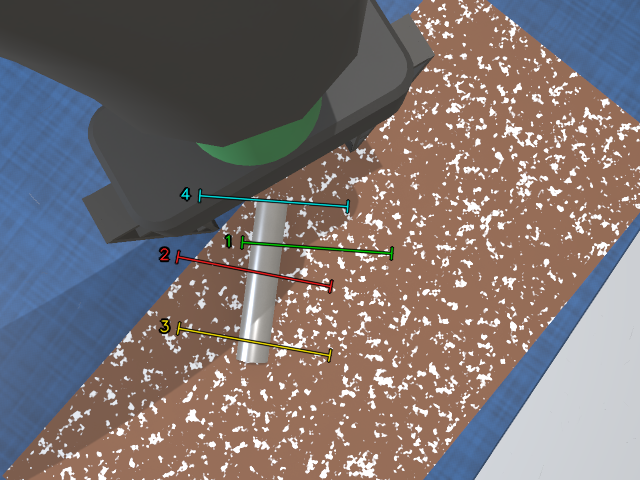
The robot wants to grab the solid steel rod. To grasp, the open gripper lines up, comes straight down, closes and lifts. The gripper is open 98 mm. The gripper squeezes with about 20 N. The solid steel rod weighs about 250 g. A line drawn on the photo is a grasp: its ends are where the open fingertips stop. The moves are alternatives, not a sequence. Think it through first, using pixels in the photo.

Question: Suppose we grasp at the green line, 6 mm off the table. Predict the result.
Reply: Open fingertips: (242, 242) and (391, 253)
Way in: clear.
The fingers overlap it by 14 mm from their tips.
Width at the pads: 23 mm
Once gripped, the pads press on it head-on.
Weight: about 250 g
Center of mass: (262, 280), 24 mm horizontally from the middle of where it's gripped
The pads can hold that.
Answer: It's held firmly, and lifts cleanly.

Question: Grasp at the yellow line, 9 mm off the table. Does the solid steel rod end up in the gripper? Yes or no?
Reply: Open fingertips: (178, 328) and (329, 355)
Way in: clear.
The fingers overlap it by 11 mm from their tips.
Width at the pads: 20 mm
Once gripped, the pads press on it head-on.
Weight: about 250 g
Center of mass: (262, 280), 40 mm horizontally from the middle of where it's gripped
The pads can hold that.
Answer: Yes
